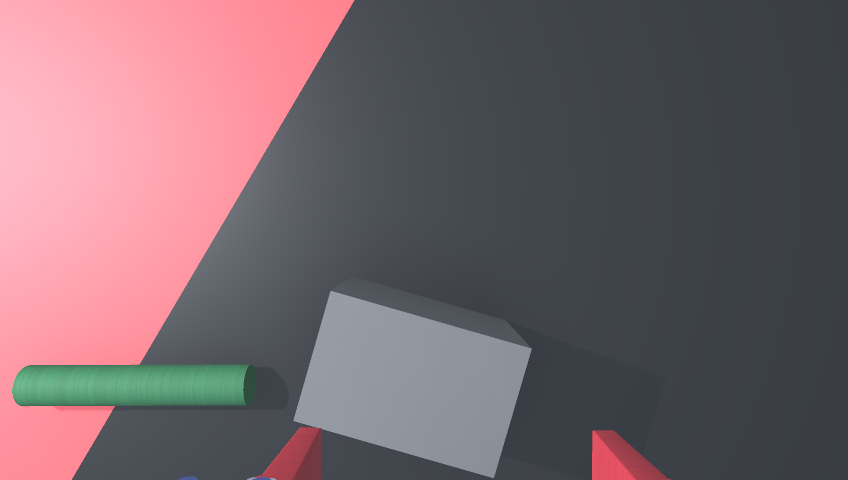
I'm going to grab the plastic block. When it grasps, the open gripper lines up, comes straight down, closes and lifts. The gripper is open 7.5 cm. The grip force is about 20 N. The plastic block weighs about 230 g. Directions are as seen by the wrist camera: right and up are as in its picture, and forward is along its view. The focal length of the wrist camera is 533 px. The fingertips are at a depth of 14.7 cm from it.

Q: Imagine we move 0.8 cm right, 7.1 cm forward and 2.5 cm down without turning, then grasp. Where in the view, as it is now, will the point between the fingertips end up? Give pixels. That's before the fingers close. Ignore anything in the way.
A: (466, 447)

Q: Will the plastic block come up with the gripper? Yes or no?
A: No

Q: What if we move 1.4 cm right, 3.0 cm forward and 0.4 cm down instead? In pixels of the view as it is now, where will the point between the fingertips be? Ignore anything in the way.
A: (493, 432)

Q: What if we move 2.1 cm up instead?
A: (456, 381)

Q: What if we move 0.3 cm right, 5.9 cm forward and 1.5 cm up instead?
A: (454, 357)

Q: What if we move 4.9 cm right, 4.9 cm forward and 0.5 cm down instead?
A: (581, 417)

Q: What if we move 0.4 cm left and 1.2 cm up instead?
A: (441, 415)

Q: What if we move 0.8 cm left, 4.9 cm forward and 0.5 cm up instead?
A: (426, 389)
